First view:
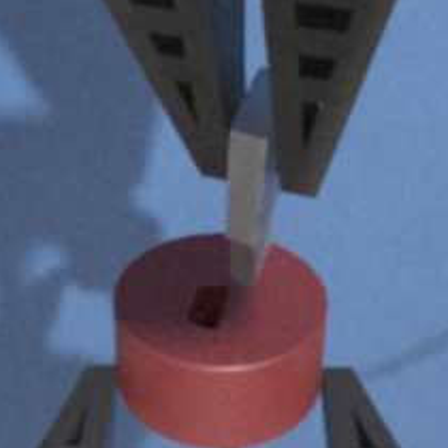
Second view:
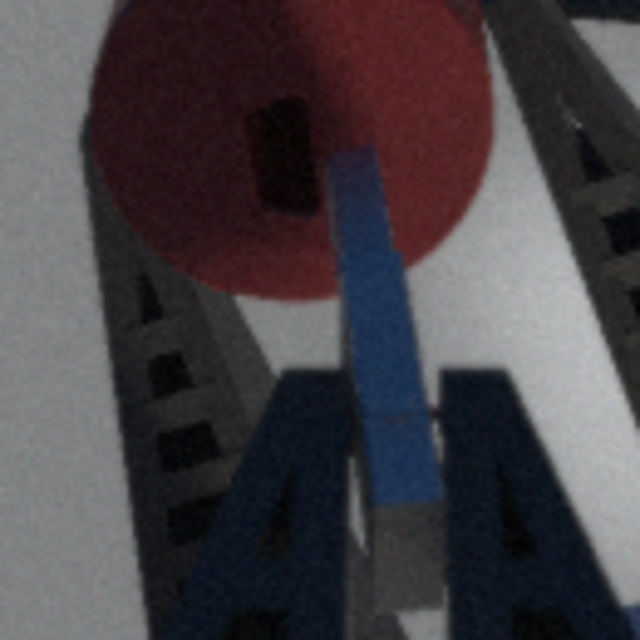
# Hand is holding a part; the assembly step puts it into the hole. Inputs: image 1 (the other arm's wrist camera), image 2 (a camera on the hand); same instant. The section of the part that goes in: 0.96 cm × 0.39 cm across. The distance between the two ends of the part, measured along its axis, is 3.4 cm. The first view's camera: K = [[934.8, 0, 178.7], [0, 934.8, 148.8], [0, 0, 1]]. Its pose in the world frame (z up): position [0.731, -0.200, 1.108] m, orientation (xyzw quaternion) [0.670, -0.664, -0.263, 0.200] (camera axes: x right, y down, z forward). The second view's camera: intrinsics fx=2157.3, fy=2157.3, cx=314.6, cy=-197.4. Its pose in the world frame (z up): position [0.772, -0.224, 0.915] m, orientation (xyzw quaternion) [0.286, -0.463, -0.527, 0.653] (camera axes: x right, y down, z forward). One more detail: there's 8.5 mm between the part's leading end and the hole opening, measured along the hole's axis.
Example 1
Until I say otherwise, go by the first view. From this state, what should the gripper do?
Swing the part's rear end 19° farther from the camera, pivoting on its tip. Twist it 6° counterclockwise, as seen from its rear end. Shift the part 6.1 mm left. Then guide it straight in.
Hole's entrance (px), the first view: (208, 304)
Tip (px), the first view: (250, 261)
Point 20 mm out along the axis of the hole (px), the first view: (209, 193)
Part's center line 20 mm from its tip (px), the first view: (257, 174)
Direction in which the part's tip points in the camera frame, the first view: [0.01, 0.66, 0.75]
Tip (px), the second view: (352, 188)
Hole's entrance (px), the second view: (282, 158)
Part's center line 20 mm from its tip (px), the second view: (384, 392)
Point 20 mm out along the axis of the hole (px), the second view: (270, 283)
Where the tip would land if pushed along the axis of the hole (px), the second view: (353, 139)
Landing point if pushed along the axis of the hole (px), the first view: (248, 306)

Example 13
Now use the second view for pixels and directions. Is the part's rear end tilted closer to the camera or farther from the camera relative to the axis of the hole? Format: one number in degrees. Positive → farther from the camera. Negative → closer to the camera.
17

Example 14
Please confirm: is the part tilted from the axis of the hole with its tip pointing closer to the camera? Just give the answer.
Yes
